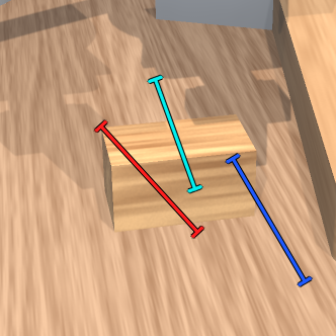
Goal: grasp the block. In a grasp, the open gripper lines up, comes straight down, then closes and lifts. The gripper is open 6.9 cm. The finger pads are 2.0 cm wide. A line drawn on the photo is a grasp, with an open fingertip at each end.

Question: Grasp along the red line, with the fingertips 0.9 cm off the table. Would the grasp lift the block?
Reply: Yes.
